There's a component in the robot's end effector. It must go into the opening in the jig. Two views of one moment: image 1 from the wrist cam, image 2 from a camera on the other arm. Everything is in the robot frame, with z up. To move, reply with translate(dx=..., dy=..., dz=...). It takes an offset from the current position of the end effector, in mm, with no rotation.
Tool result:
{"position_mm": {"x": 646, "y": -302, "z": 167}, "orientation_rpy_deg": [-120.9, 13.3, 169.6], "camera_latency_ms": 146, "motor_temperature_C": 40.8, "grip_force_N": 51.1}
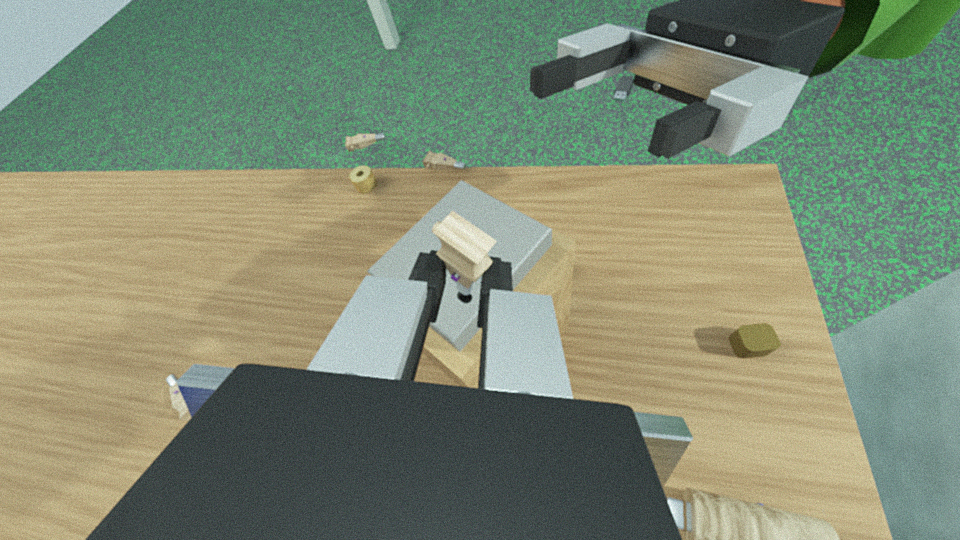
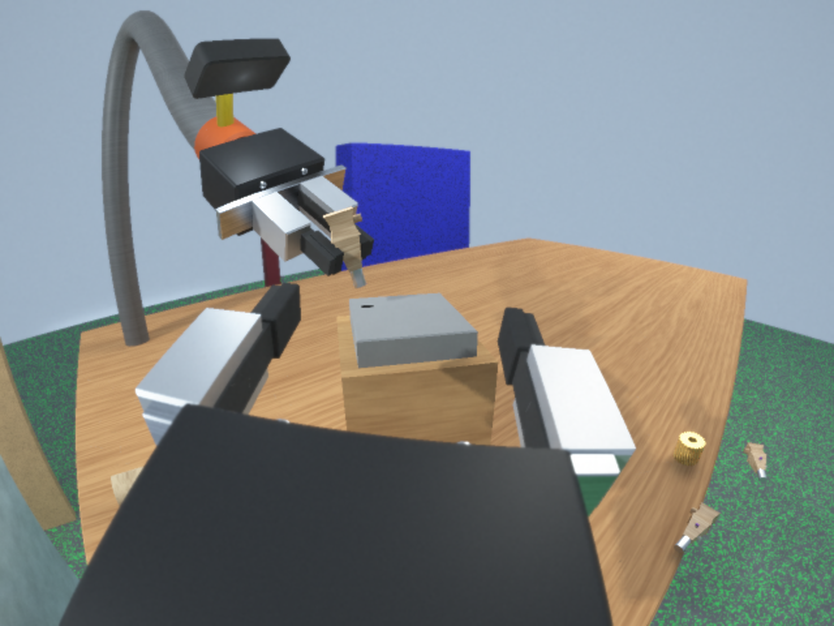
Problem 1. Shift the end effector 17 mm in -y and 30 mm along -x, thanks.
translate(dx=-30, dy=-17, dz=0)
